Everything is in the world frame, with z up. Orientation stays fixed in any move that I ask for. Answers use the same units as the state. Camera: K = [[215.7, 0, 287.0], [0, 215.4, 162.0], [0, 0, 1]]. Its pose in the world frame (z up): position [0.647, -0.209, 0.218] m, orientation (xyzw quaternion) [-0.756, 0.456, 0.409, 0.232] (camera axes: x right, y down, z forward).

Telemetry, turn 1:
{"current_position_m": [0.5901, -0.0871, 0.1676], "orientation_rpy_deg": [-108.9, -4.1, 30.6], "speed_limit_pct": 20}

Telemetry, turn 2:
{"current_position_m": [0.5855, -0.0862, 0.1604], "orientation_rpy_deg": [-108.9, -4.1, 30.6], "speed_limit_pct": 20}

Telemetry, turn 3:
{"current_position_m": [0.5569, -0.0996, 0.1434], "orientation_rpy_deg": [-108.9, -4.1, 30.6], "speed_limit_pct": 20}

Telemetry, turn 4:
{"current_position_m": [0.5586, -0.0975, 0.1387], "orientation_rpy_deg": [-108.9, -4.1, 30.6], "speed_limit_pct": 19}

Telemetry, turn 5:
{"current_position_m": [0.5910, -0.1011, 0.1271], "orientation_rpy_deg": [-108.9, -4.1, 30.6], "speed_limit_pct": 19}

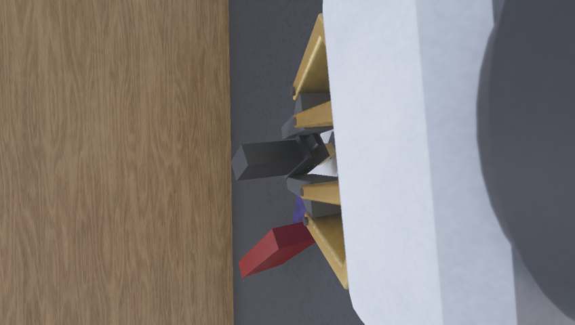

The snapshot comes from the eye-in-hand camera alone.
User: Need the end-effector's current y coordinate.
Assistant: -0.1011 m
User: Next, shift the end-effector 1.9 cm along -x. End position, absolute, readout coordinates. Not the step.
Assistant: [0.5720, -0.1011, 0.1271]
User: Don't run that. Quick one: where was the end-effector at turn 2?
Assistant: [0.5855, -0.0862, 0.1604]
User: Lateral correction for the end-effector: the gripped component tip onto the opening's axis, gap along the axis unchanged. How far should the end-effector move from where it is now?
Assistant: [0.0073, -0.0001, 0.0000]
